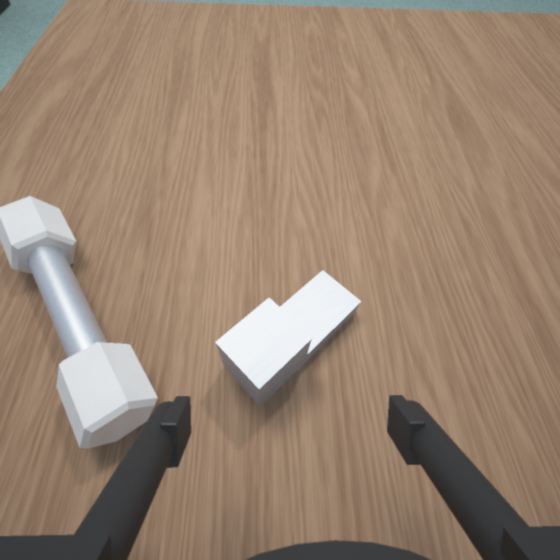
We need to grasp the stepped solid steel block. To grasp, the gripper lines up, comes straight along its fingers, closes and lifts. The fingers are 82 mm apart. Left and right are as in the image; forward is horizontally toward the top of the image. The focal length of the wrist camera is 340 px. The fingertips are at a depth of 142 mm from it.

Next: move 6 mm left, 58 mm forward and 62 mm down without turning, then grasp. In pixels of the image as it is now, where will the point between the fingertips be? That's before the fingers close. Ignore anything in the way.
[274, 339]

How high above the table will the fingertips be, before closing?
26 mm

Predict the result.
It's held firmly, and lifts cleanly.

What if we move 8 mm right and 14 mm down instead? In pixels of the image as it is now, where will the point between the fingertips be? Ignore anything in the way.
[306, 420]

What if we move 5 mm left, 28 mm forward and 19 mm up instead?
[281, 333]

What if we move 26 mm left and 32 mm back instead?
[222, 505]

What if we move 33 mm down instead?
[286, 427]

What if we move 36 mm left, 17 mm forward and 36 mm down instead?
[218, 394]

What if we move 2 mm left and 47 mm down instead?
[281, 431]

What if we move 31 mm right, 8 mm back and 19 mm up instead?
[381, 426]

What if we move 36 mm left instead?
[204, 413]
